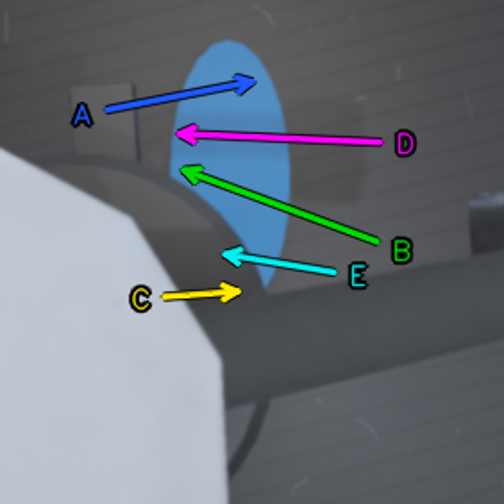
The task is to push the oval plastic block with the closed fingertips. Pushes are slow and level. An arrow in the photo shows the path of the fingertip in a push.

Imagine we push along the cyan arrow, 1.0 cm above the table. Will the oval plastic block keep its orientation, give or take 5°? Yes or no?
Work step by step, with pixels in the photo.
The push goes from (334, 272) to (225, 254).
In the photo, it goes mostly left.
The center of mass is at (230, 177).
The push's line passes below the center of mass.
Pushing left, below the center of mass, turns it clockwise.
Answer: No
